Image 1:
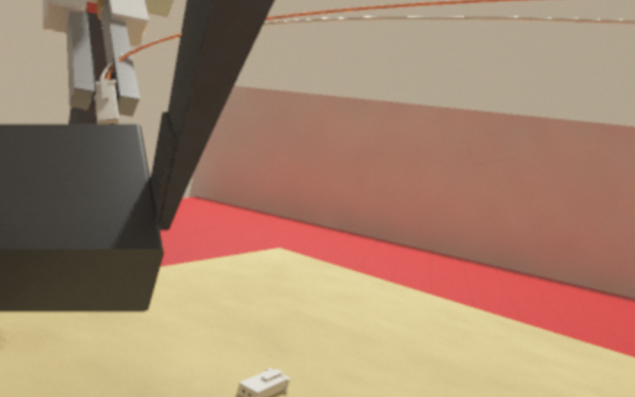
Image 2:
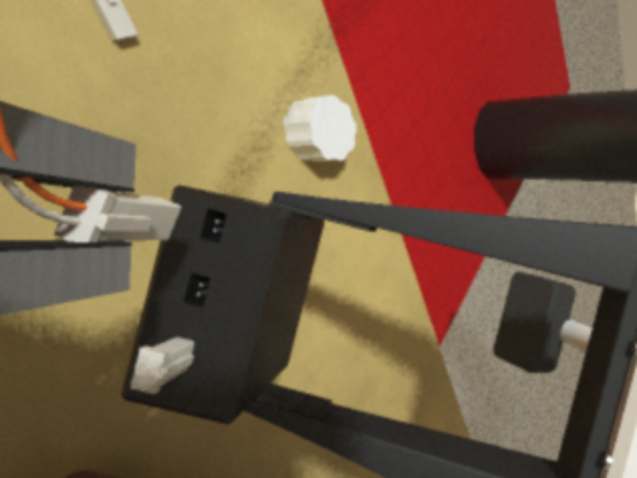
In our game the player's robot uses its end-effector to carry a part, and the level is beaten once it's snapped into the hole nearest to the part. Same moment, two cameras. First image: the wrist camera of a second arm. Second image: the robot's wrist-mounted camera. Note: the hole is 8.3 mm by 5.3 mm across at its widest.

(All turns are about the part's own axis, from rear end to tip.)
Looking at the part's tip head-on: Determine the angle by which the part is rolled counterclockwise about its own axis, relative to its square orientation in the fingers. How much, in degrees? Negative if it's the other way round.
19
